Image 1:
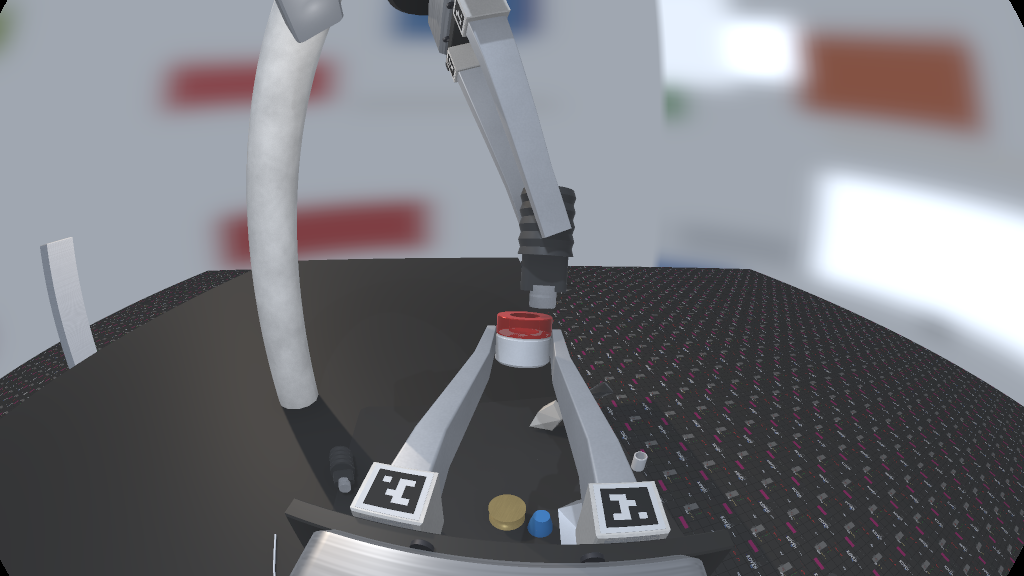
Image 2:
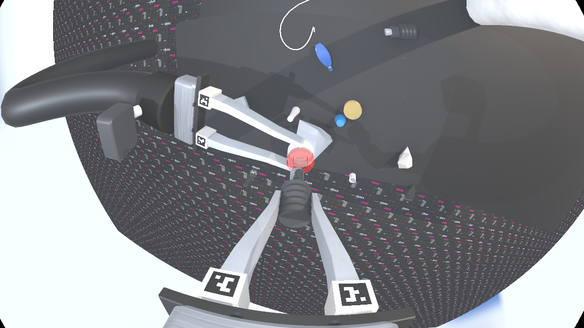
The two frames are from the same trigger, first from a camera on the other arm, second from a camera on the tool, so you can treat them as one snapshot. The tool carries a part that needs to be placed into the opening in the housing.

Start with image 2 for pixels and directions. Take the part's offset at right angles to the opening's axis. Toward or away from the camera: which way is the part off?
Away from the camera
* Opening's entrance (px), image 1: (525, 315)
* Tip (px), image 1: (542, 306)
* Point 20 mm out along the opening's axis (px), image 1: (527, 275)
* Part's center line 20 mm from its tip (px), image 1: (544, 267)
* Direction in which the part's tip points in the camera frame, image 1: [-0.05, 1.00, 0.08]
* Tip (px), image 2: (297, 172)
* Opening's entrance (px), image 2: (300, 163)
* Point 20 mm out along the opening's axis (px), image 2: (300, 176)
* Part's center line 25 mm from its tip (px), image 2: (296, 189)
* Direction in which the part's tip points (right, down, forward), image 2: [0.06, -0.61, 0.79]
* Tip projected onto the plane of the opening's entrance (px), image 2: (297, 169)
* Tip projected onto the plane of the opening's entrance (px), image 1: (541, 316)
